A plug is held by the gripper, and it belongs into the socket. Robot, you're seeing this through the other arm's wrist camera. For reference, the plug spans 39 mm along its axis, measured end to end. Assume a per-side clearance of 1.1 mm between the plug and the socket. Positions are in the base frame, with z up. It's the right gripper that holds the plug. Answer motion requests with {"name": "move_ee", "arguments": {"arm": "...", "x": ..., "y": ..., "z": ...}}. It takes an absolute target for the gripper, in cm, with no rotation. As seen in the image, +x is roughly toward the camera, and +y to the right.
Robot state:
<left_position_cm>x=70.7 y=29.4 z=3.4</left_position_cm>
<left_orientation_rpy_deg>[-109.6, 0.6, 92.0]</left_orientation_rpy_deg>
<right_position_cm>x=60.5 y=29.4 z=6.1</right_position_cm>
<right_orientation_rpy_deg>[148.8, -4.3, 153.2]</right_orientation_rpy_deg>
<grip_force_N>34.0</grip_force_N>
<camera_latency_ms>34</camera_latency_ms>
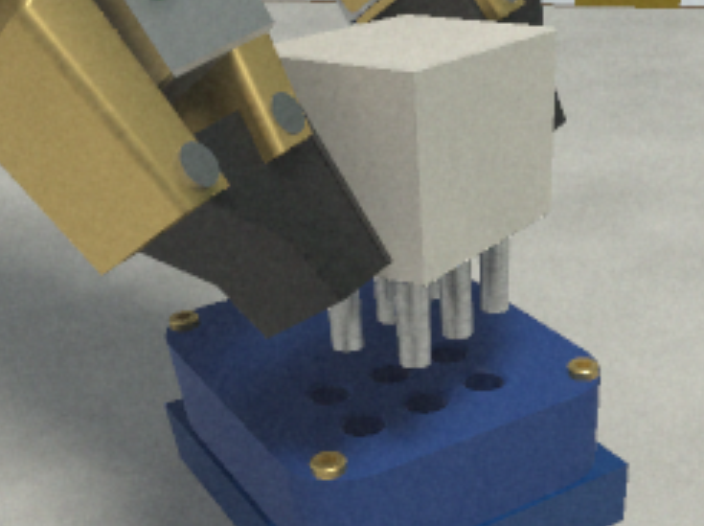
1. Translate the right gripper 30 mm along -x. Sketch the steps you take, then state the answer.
Now at x=60.5 y=29.4 z=6.1
Move by x=-3.0 y=0.0 z=0.0
x: 60.5 - 3.0 = 57.5
y: 29.4 + 0.0 = 29.4
z: 6.1 + 0.0 = 6.1
So: {"name": "move_ee", "arguments": {"arm": "right", "x": 57.5, "y": 29.4, "z": 6.1}}
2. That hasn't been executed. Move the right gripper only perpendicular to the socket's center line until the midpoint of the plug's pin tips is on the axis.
{"name": "move_ee", "arguments": {"arm": "right", "x": 59.9, "y": 28.9, "z": 6.1}}
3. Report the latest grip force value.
34.0 N
